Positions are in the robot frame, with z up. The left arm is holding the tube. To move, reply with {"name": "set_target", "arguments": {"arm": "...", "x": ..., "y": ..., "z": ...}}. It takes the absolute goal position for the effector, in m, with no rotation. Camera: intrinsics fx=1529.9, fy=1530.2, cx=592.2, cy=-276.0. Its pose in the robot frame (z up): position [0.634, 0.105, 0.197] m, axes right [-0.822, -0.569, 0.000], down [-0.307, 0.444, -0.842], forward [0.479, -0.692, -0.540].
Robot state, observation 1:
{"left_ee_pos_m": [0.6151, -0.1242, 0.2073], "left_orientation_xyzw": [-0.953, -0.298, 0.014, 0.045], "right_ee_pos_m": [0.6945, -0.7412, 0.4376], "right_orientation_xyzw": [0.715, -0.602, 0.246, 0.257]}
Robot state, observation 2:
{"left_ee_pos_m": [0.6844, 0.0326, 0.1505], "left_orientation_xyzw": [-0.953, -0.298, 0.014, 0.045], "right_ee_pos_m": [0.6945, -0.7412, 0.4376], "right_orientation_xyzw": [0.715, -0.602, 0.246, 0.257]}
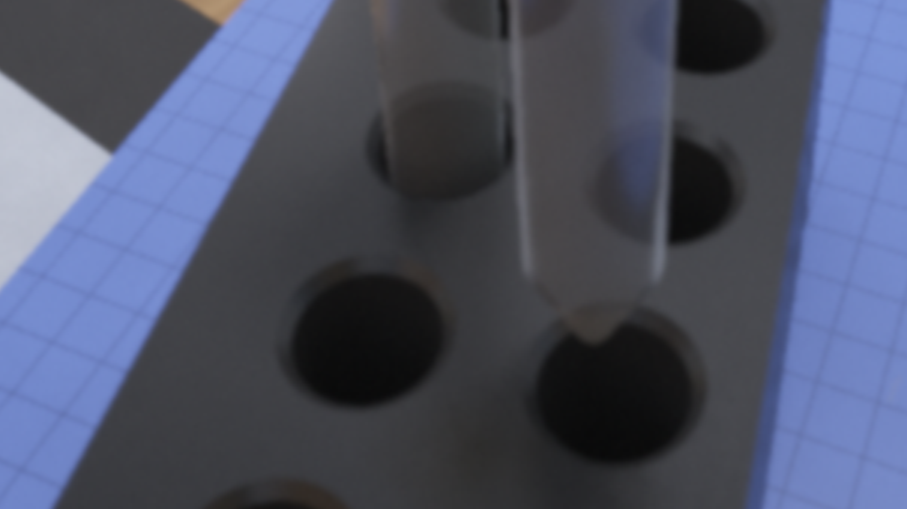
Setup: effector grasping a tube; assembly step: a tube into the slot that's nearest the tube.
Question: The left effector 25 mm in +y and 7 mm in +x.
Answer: {"name": "set_target", "arguments": {"arm": "left", "x": 0.6914, "y": 0.0576, "z": 0.1505}}
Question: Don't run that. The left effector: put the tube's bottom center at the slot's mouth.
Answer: {"name": "set_target", "arguments": {"arm": "left", "x": 0.6808, "y": 0.0343, "z": 0.1470}}
